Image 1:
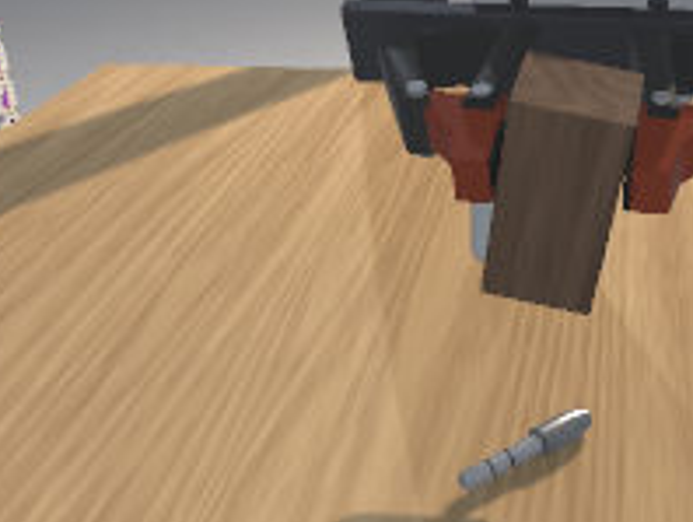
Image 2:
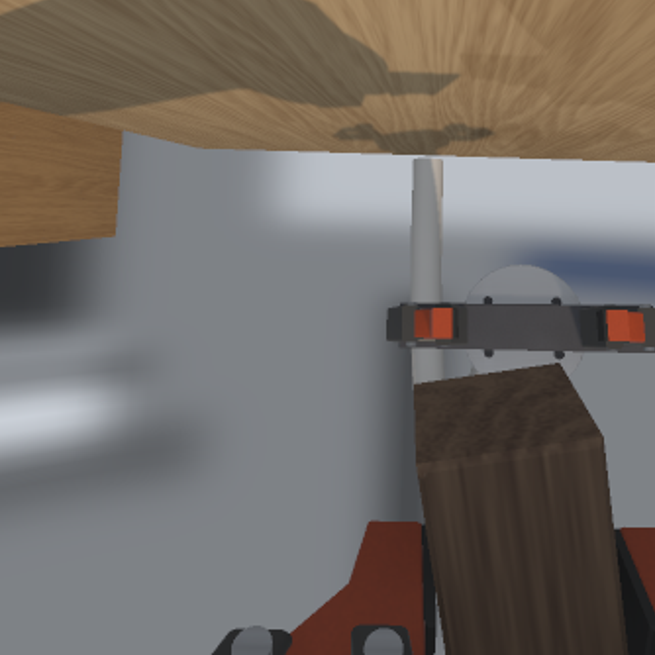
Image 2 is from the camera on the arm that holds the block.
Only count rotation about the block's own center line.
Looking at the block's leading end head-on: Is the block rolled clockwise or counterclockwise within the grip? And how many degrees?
Clockwise, 11°
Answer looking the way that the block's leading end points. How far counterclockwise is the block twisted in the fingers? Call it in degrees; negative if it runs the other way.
11
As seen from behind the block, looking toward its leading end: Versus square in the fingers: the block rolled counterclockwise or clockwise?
Counterclockwise
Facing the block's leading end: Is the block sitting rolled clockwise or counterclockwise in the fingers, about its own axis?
Clockwise
